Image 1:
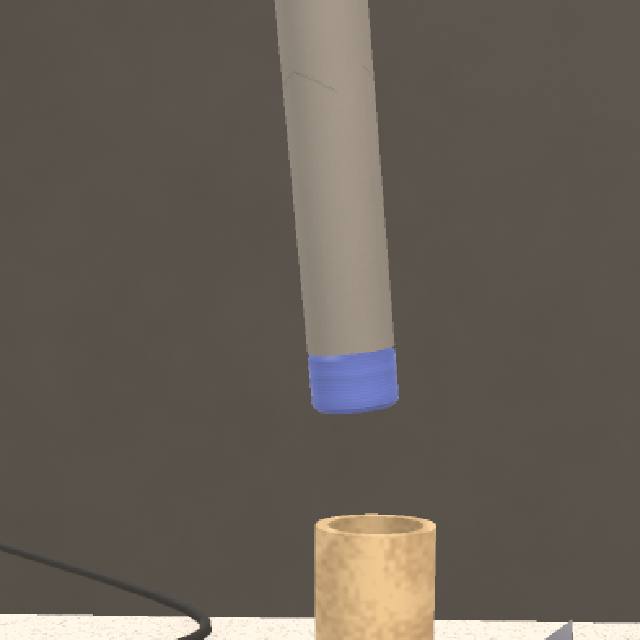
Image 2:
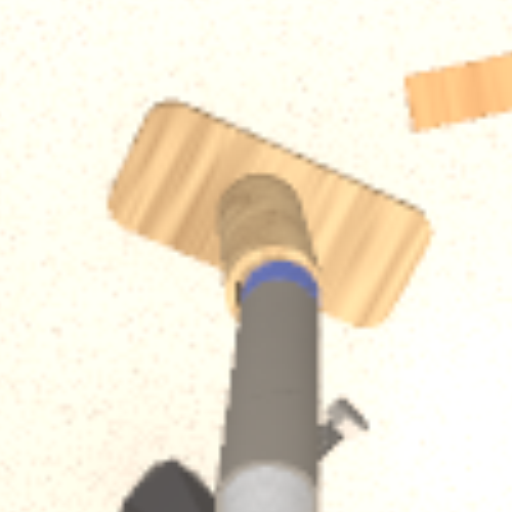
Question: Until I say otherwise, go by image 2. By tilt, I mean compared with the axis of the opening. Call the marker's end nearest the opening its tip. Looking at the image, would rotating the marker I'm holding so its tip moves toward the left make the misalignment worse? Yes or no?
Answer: No
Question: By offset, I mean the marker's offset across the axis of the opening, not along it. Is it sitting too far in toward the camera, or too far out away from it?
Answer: Too far in toward the camera
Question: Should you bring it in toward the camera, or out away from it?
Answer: Out away from it
